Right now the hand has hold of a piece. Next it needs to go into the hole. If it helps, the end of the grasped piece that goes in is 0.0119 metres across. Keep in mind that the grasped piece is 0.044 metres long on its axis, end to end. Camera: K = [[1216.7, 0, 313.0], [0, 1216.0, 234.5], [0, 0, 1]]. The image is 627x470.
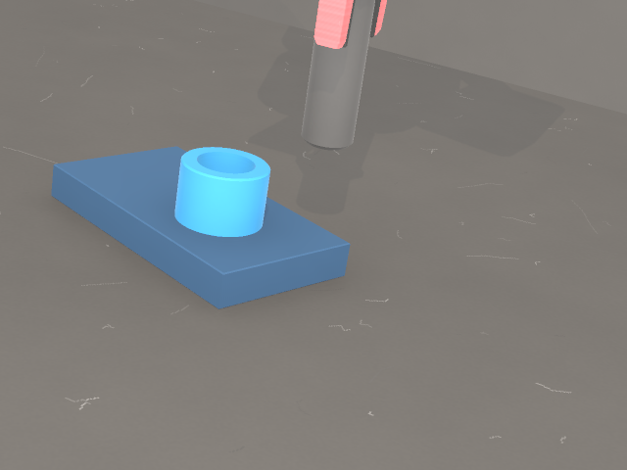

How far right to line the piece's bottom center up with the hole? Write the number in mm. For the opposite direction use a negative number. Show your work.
Bottom at (326,141), hole at (226,162)
Gap along the axis ≈ 1.0 mm
Pushed straight in, it lands at (325,146)
Its miss has a component of 96.0 px right
Scale that way ≈ 4.57 px/mm
Offset = 96.0 / 4.57 = 21.0 mm
Answer: -21.0
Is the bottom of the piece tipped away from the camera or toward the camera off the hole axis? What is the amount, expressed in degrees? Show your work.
If it were straight, the piece would be seen about 71° from end-on
It's seen about 69° from end-on
Its back end leans 71 - 69 = 2° toward the camera, so its bottom points away from the camera
Answer: 2 degrees away
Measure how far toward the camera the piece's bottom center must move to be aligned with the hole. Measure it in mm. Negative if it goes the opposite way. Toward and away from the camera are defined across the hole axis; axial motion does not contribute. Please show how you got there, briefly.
Bottom at (326,141), hole at (226,162)
Gap along the axis ≈ 1.0 mm
Pushed straight in, it lands at (325,146)
Its miss has a component of 31.1 px away from the camera
Scale that way ≈ 1.52 px/mm
Offset = 31.1 / 1.52 = 20.5 mm
Answer: 20.5
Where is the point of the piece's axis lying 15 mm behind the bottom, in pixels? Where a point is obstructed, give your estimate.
(335,79)
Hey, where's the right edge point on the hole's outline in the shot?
(255,166)
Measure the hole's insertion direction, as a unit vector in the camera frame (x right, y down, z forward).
[-0.15, 0.91, 0.39]
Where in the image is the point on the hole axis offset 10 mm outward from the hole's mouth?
(232,117)
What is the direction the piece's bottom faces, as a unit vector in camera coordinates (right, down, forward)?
[-0.13, 0.89, 0.44]
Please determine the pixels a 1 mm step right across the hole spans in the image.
4.8
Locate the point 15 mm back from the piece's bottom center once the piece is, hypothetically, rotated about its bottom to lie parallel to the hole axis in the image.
(337,78)
